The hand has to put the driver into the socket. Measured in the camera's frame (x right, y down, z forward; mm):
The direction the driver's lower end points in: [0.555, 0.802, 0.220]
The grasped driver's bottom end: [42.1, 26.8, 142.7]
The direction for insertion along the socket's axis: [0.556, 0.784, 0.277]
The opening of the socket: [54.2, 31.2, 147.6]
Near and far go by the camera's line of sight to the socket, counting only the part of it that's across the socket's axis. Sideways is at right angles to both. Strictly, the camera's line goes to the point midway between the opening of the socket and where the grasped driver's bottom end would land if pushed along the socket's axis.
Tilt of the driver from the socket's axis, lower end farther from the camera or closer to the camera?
Closer

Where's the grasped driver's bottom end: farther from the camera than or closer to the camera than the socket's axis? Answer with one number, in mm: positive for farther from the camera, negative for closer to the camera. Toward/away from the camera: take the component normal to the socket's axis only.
-3

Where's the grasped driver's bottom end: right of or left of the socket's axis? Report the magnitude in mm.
Left, 7 mm
